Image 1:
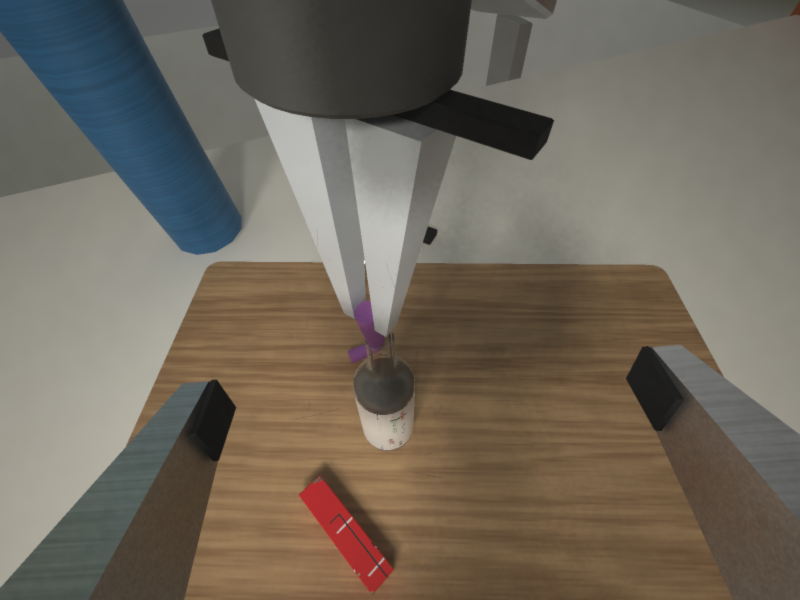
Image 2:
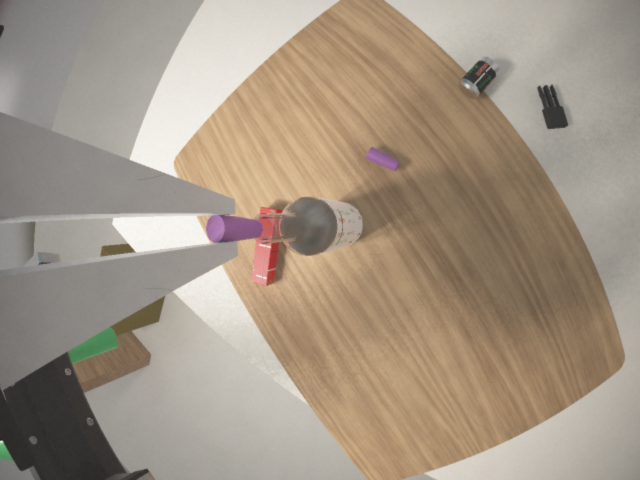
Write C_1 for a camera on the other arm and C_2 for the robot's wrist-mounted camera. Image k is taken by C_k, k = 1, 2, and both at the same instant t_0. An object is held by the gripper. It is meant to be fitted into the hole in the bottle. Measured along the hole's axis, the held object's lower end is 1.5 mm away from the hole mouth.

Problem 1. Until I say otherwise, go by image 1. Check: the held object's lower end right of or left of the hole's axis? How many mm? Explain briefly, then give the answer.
Tip at (375, 340), hole at (379, 337)
Gap along the axis ≈ 1.5 mm
Pushed straight in, it lands at (376, 341)
Its miss has a component of 3.9 px left
Scale that way ≈ 1.91 px/mm
Offset = 3.9 / 1.91 = 2.0 mm
=> 2.0 mm left
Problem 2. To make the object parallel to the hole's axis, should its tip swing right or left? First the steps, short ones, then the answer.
Tip at (375, 340)
20 mm back along its center line: (369, 320)
If it were straight, that would be at (373, 317)
The difference has a component of 4.2 px left
At about 2.1 px/mm, that's 4.2 / 2.1 = 2.0 mm
Its tail end leans asin(2.0 / 20) = 6° that way, so its tip points right
=> Left
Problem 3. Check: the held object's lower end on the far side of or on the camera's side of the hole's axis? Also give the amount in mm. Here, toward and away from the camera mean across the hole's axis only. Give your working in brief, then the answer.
Image 1: tip at (375, 340), hole at (379, 337)
Image 2: tip at (255, 229), hole at (262, 228)
Let g be the gap along the axis, d the offset away from image 1's camera, and s the offset to the right in image 1
s ≈ -2.0 mm
In image 1 it looks -1.3 mm out along the axis: 0.54 g + 0.84 d + 0.01 s = -1.3
In image 2 it looks 3.5 mm out along the axis: 0.54 g - 0.64 d - 0.55 s = 3.5
Solving: g = 1.5 mm, d = -2.5 mm
=> 2.5 mm to the camera's side
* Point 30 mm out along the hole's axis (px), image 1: (376, 302)
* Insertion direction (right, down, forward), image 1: [0.01, 0.62, 0.79]
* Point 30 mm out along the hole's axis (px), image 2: (223, 230)
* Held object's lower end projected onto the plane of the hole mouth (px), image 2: (257, 228)
